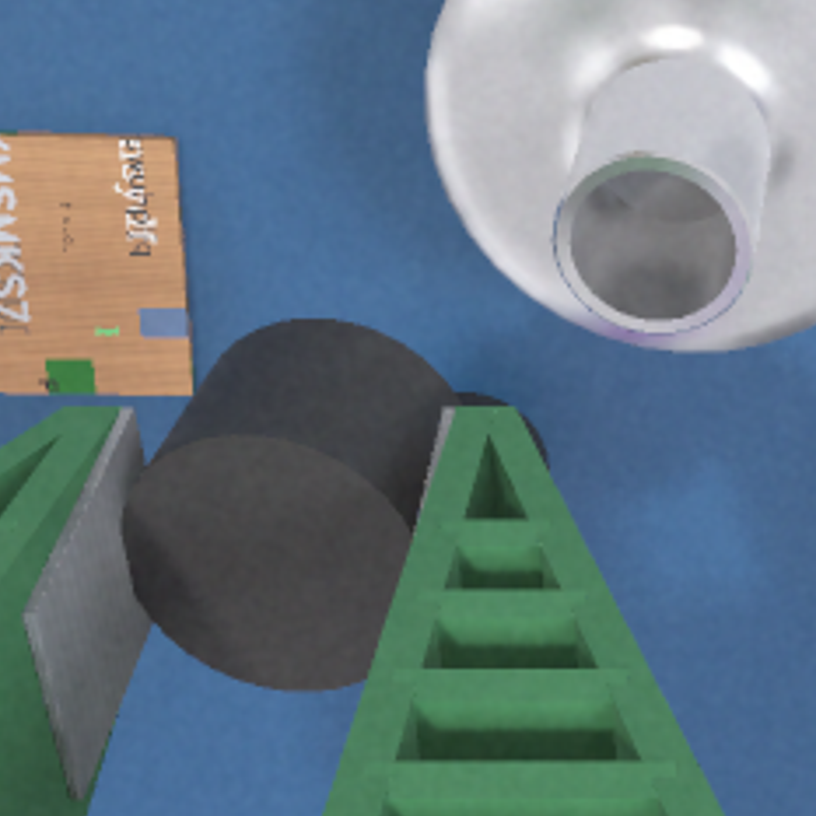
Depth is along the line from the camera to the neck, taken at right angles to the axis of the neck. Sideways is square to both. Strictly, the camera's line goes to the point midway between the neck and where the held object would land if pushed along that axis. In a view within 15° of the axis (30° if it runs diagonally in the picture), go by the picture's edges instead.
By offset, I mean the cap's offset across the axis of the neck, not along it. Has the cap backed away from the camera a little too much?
Yes
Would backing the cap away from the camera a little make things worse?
Yes
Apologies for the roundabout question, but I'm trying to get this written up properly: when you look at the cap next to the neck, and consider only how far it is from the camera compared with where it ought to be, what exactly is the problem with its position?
It's too far from the camera
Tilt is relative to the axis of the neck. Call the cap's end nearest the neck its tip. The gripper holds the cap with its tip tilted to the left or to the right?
The tip is tilted to the right.
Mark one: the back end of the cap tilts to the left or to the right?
left
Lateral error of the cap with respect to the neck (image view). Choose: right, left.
Left
